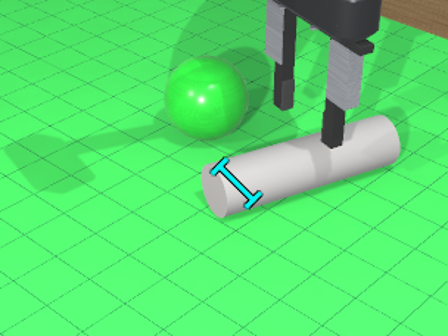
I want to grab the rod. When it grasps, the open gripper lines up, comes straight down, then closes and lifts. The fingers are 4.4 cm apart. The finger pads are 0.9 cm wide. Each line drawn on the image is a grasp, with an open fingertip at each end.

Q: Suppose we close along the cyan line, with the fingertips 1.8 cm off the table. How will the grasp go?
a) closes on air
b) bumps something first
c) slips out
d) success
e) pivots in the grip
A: d
